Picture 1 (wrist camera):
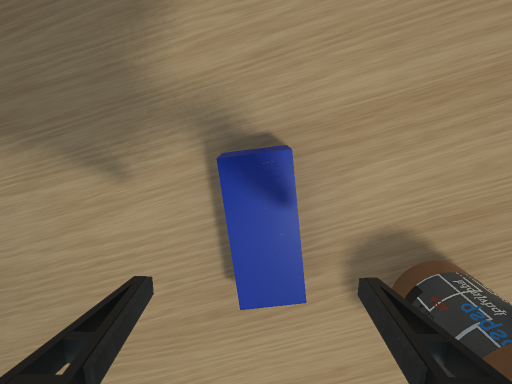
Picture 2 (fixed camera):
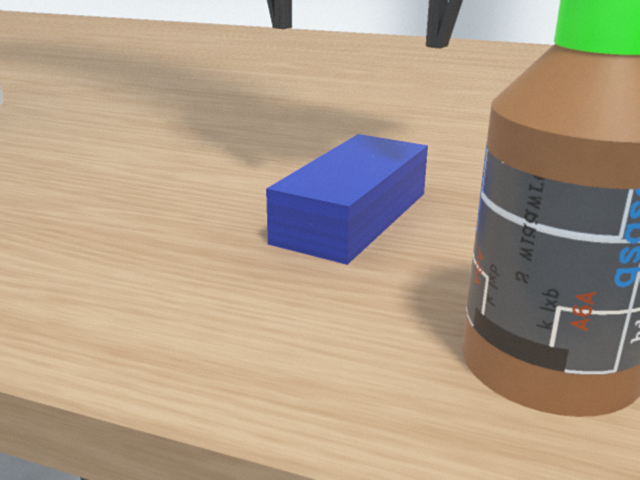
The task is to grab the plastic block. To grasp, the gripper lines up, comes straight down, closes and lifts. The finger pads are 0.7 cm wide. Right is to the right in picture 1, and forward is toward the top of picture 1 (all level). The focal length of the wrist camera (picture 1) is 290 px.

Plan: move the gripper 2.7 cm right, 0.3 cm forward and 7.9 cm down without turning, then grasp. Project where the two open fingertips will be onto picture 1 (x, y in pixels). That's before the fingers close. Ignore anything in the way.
[242, 209] and [358, 210]

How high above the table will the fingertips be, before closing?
0.2 cm

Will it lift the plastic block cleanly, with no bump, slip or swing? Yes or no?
No
